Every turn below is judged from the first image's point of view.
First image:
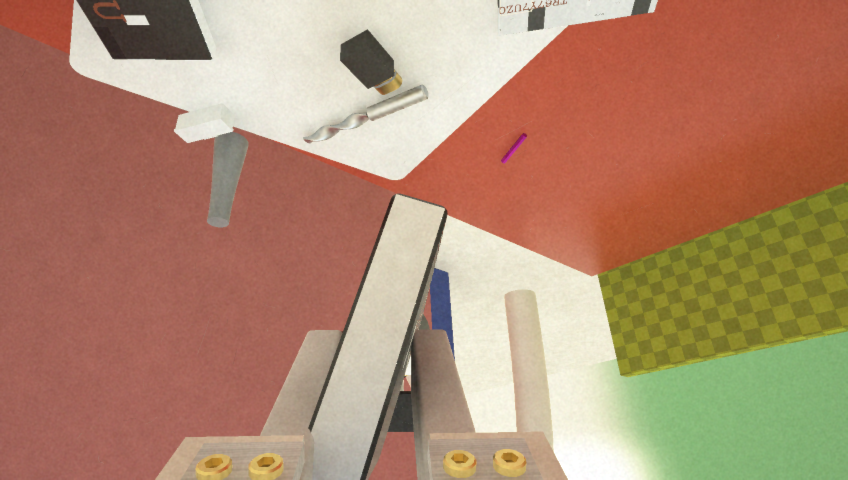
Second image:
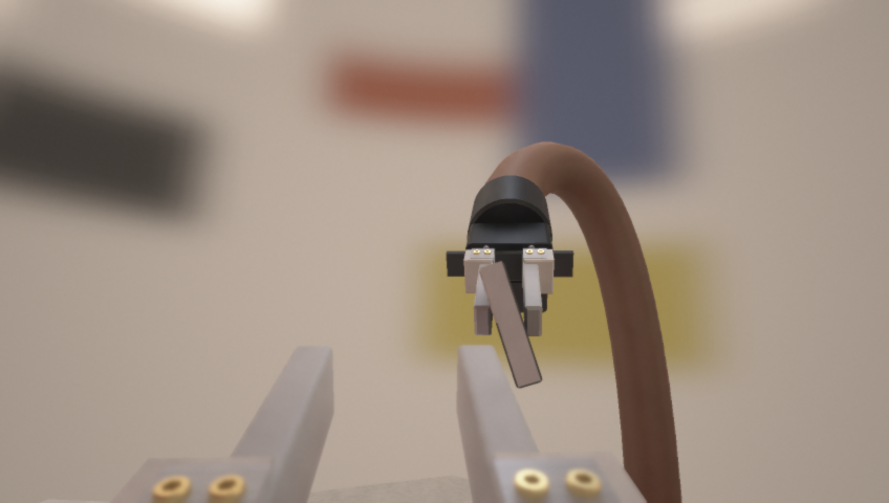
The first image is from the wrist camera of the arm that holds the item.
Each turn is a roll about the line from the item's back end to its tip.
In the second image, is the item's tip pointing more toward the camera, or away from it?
Toward
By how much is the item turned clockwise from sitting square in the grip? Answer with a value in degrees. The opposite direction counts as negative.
+18
